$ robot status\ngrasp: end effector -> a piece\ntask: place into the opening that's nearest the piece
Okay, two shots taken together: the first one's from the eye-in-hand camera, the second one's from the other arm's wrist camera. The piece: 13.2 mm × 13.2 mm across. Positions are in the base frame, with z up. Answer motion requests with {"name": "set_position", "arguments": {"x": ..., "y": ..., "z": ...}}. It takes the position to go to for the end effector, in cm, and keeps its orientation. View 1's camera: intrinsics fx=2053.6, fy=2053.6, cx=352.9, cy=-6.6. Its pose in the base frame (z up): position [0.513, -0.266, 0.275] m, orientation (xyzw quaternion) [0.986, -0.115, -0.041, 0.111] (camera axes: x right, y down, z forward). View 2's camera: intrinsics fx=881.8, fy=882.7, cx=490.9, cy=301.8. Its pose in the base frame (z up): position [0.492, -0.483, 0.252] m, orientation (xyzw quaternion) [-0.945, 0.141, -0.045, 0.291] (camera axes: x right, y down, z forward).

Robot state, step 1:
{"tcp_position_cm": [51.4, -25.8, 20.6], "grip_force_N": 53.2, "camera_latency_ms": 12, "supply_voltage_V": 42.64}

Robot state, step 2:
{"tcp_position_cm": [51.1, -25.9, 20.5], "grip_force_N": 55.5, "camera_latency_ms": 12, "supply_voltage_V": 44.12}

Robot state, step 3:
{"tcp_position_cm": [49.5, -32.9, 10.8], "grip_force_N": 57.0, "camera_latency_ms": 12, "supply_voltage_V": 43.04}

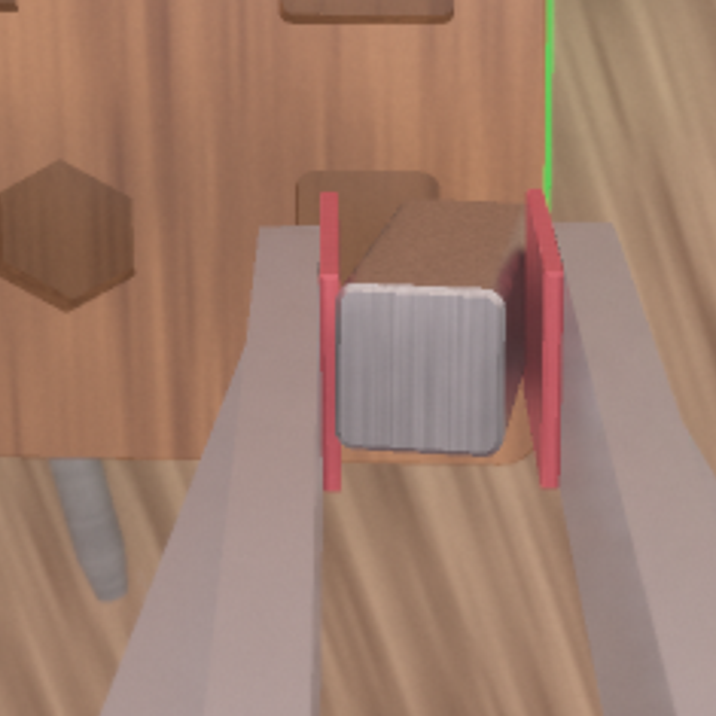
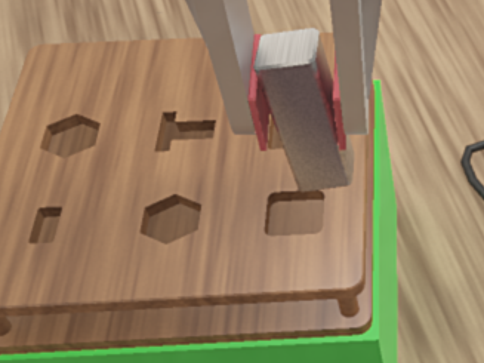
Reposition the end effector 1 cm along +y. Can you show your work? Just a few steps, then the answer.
Now at [49.5, -32.9, 10.8]
Move by [0.0, 1.0, 0.0]
x: 49.5 + 0.0 = 49.5
y: -32.9 + 1.0 = -31.9
z: 10.8 + 0.0 = 10.8
Answer: {"name": "set_position", "arguments": {"x": 49.5, "y": -31.9, "z": 10.8}}
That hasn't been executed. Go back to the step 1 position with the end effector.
{"name": "set_position", "arguments": {"x": 51.4, "y": -25.8, "z": 20.6}}
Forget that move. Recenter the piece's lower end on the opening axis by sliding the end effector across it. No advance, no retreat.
{"name": "set_position", "arguments": {"x": 48.5, "y": -32.8, "z": 10.8}}
